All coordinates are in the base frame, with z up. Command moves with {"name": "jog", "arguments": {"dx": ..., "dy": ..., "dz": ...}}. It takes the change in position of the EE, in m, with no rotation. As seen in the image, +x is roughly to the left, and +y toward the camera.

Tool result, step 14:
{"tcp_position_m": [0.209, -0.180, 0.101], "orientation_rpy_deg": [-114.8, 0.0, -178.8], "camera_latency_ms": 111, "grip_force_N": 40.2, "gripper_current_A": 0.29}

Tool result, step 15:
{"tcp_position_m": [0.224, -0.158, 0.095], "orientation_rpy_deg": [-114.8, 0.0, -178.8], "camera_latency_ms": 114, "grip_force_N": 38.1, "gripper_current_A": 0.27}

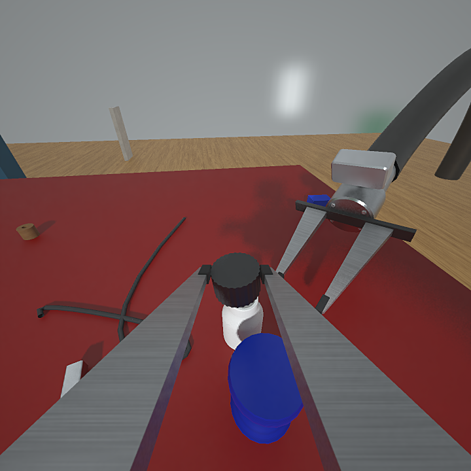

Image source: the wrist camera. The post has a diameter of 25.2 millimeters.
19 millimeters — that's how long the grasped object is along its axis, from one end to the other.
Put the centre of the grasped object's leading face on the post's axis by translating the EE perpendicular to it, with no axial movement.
{"name": "jog", "arguments": {"dx": -0.005, "dy": -0.012, "dz": 0.000}}
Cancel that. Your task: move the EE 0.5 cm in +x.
{"name": "jog", "arguments": {"dx": 0.005, "dy": 0.000, "dz": 0.000}}
